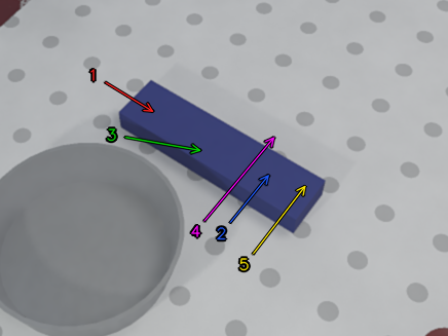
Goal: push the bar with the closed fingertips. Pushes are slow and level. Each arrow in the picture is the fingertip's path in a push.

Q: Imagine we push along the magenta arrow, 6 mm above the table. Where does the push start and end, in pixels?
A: From [204, 220] to [273, 137]

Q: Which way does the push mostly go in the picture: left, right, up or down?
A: up

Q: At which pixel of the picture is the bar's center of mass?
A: [218, 152]

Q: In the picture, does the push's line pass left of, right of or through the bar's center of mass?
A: Right of it

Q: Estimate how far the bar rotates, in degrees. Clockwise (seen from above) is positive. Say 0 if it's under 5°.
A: -43
